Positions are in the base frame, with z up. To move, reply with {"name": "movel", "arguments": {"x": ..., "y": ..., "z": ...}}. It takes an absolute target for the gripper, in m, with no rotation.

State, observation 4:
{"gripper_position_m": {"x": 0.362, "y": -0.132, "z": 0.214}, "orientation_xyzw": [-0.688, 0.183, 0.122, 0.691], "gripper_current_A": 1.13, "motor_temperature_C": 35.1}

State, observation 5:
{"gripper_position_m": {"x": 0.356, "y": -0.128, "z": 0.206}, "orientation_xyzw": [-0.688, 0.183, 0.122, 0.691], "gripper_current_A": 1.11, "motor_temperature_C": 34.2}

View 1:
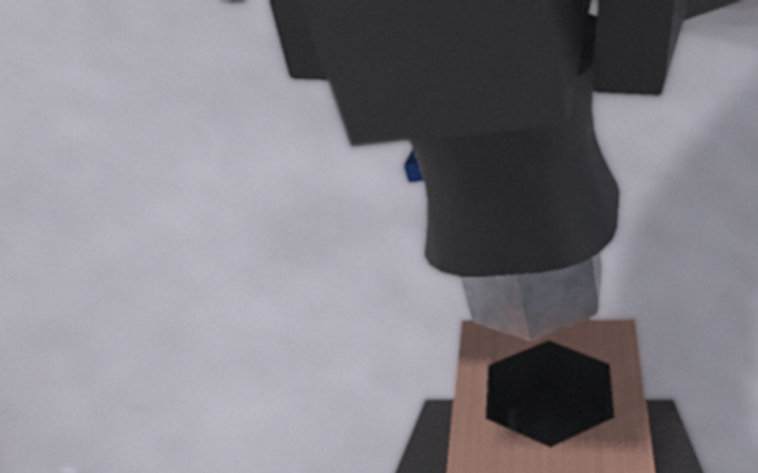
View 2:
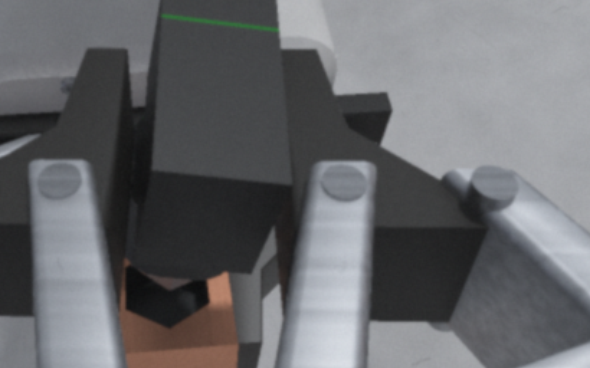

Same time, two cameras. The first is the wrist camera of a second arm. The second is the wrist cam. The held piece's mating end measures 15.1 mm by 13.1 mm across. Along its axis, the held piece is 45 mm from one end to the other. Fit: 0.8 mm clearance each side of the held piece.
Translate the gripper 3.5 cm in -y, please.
{"name": "movel", "arguments": {"x": 0.356, "y": -0.163, "z": 0.206}}

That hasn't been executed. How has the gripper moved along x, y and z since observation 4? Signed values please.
{"x": -0.006, "y": 0.004, "z": -0.008}
